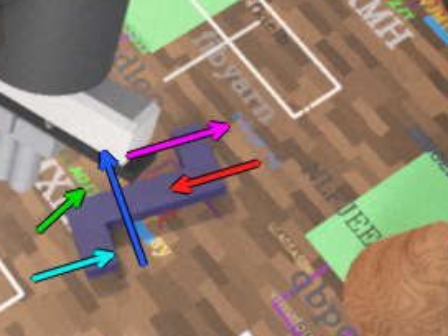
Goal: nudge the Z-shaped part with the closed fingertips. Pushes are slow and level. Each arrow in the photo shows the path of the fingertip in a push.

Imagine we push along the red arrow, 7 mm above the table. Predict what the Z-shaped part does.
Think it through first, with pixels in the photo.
The push goes from [257, 163] to [174, 188].
In the photo, it goes mostly left.
The center of mass is at [145, 199].
The push's line passes through the center of mass.
Pushing left, through the center of mass, slides it with almost no turn.
Answer: It slides along with almost no turn.
